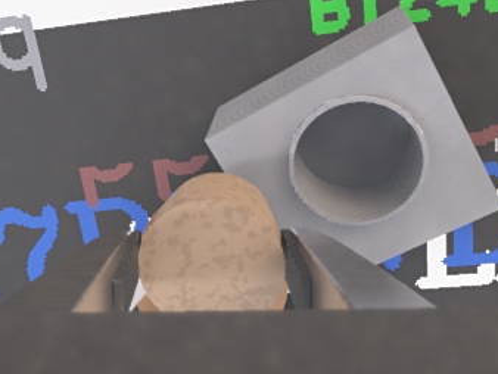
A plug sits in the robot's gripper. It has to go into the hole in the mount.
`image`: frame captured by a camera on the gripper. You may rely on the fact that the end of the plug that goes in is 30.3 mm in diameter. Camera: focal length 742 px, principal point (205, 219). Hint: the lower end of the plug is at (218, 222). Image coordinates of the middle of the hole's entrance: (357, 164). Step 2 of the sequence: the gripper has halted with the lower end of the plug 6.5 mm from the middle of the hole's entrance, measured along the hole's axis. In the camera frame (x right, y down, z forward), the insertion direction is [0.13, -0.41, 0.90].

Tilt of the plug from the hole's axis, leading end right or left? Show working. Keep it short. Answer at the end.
Leading end at (218, 222)
20 mm back along its center line: (212, 260)
If it were straight, that would be at (208, 260)
The difference has a component of 4.2 px right
At about 4.5 px/mm, that's 4.2 / 4.5 = 0.9 mm
Its rear end leans asin(0.9 / 20) = 3° that way, so its leading end points left
Answer: Left
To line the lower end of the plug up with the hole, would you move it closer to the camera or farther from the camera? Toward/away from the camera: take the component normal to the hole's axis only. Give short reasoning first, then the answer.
Leading end at (218, 222), hole at (357, 164)
Gap along the axis ≈ 6.5 mm
Pushed straight in, it lands at (221, 212)
Its miss has a component of 57.6 px farther from the camera
Scale that way ≈ 3.76 px/mm
Offset = 57.6 / 3.76 = 15.3 mm
Answer: Closer
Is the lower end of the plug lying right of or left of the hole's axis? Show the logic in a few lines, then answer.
Leading end at (218, 222), hole at (357, 164)
Gap along the axis ≈ 6.5 mm
Pushed straight in, it lands at (221, 212)
Its miss has a component of 132.5 px left
Scale that way ≈ 4.07 px/mm
Offset = 132.5 / 4.07 = 32.6 mm
Answer: Left
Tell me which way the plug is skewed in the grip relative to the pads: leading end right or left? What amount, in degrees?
Right, 5°
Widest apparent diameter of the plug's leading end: 107 px
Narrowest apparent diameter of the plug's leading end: 97 px
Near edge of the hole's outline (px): (364, 101)
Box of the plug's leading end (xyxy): [165, 172, 271, 270]
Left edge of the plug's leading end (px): (164, 220)
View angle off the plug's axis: 25°
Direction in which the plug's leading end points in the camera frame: [0.08, -0.41, 0.91]
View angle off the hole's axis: 20°
